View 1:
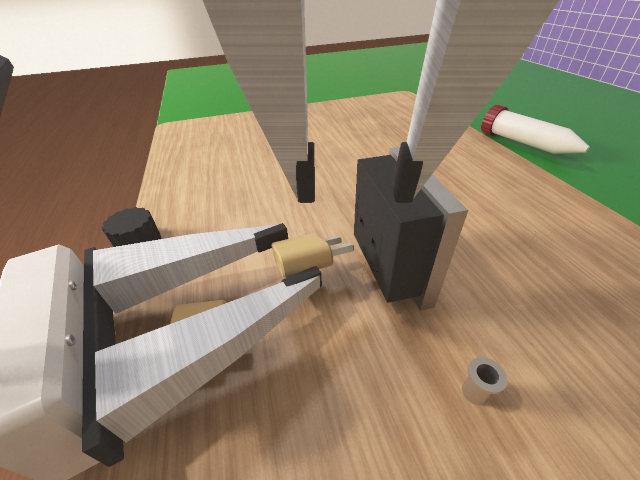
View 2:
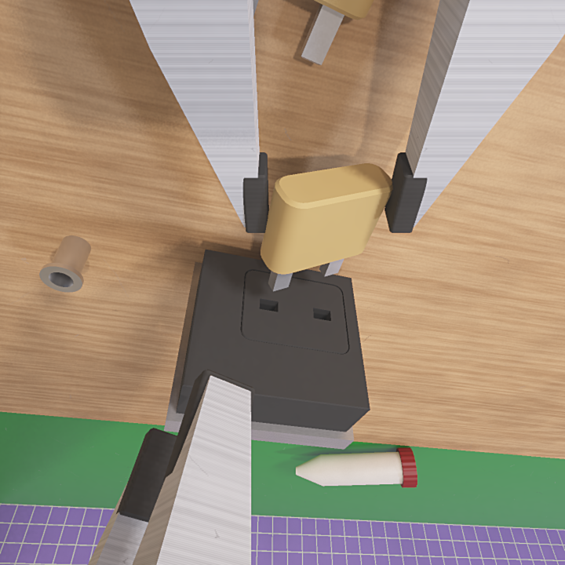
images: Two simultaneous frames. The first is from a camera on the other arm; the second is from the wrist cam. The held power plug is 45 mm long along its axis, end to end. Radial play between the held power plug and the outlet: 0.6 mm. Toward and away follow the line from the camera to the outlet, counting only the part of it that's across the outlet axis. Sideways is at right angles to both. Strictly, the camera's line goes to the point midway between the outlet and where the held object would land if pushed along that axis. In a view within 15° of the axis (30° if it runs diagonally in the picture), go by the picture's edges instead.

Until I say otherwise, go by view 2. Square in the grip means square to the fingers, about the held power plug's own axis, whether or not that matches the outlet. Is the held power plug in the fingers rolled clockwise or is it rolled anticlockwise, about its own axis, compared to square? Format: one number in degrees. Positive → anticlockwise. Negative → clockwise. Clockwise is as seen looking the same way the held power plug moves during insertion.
+27
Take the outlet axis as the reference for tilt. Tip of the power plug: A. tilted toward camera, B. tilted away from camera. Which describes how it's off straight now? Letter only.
B
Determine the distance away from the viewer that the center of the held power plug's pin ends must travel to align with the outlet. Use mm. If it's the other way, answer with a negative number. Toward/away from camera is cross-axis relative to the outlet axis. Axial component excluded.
-2.8
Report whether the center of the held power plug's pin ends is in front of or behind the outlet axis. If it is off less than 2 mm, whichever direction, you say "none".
Behind
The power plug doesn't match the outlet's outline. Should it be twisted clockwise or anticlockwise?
clockwise
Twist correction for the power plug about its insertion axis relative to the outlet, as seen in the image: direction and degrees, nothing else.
clockwise 27°
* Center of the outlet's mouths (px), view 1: [367, 232]
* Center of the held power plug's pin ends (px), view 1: [345, 242]
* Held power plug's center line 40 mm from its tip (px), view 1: [284, 257]
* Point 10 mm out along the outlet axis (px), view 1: [352, 235]
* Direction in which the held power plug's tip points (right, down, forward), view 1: [0.95, -0.23, 0.22]
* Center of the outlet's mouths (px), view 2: [295, 309]
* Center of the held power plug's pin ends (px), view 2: [303, 278]
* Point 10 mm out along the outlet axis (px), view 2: [303, 294]
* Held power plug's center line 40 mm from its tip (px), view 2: [333, 194]
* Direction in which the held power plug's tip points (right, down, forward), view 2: [-0.19, 0.63, 0.76]
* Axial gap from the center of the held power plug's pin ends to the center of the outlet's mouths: 14.8 mm
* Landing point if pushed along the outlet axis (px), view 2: [292, 302]
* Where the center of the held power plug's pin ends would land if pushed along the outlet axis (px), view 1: [368, 238]
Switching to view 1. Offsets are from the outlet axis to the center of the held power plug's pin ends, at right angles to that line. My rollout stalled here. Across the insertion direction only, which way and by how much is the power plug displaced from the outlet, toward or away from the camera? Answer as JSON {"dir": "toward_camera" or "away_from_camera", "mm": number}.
{"dir": "away_from_camera", "mm": 1.3}
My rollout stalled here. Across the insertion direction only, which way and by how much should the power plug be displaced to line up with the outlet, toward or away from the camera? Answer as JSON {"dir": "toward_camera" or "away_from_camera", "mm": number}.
{"dir": "toward_camera", "mm": 1.3}
